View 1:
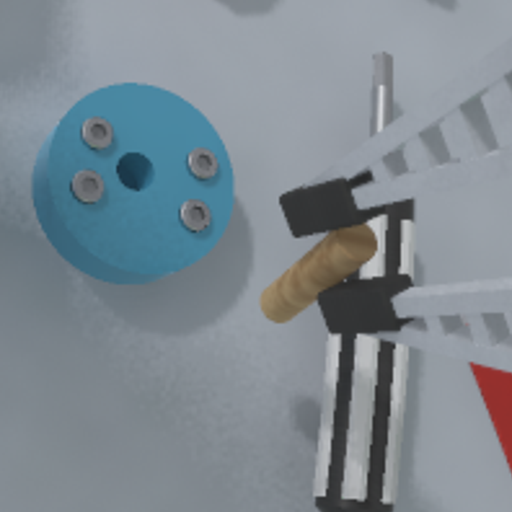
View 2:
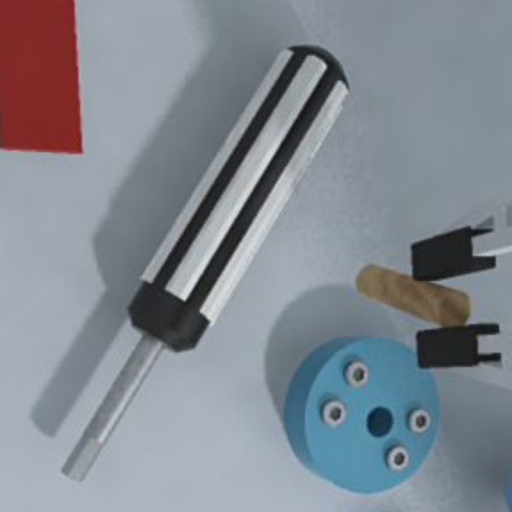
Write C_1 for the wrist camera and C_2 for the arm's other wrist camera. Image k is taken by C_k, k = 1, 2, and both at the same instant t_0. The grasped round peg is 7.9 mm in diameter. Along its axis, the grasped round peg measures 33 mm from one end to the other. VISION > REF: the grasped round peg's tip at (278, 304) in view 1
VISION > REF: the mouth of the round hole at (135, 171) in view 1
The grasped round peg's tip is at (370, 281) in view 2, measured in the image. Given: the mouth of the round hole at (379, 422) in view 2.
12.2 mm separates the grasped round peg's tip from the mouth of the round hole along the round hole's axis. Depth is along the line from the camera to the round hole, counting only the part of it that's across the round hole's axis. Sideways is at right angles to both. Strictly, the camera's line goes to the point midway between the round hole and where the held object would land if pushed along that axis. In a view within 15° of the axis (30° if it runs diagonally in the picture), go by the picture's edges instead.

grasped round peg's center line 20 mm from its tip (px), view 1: (322, 267)
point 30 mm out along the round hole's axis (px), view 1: (196, 123)
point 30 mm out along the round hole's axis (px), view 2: (449, 441)
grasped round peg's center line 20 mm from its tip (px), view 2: (418, 297)
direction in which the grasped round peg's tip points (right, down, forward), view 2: [-0.41, -0.30, 0.86]
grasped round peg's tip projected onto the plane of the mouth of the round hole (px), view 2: (345, 282)
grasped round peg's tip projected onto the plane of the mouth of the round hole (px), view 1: (249, 313)
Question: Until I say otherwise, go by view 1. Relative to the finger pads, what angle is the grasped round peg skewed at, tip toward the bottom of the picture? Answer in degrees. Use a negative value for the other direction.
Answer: 18
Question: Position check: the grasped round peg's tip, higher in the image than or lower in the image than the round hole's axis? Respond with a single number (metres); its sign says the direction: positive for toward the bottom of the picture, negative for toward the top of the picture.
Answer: 0.0371
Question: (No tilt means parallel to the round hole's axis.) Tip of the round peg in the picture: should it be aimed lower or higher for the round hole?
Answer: higher
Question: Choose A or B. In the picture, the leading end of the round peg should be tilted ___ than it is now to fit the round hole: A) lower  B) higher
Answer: B
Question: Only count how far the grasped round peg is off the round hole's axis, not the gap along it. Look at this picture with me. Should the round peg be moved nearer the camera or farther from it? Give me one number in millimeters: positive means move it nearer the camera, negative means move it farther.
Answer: +8.5 mm
